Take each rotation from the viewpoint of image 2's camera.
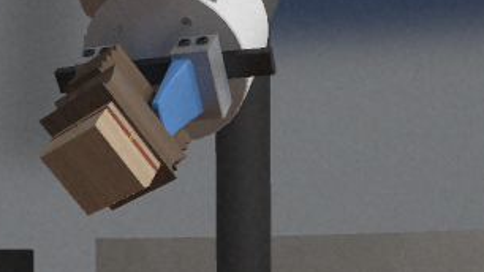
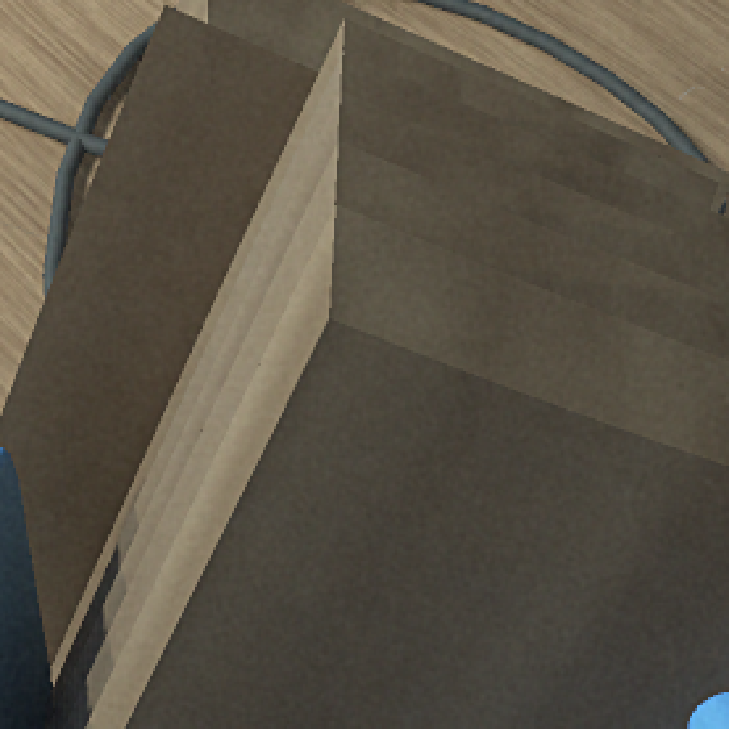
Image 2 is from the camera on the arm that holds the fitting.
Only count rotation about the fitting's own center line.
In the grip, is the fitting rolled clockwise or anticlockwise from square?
clockwise
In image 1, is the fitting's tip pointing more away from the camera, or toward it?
toward
